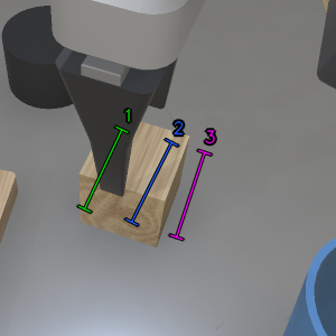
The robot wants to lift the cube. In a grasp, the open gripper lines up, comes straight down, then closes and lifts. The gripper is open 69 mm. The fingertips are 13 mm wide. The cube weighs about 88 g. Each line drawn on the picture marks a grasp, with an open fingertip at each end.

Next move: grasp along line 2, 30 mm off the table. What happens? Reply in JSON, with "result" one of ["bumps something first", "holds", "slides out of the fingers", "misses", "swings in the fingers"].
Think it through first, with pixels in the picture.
Open fingertips: (131, 222) and (171, 142)
Way in: clear.
The fingers overlap it by 23 mm from their tips.
Width at the pads: 53 mm
Once gripped, the pads press on it head-on.
Weight: about 88 g
Center of mass: (133, 180), 12 mm horizontally from the middle of where it's gripped
The pads can hold that.
Answer: {"result": "holds"}
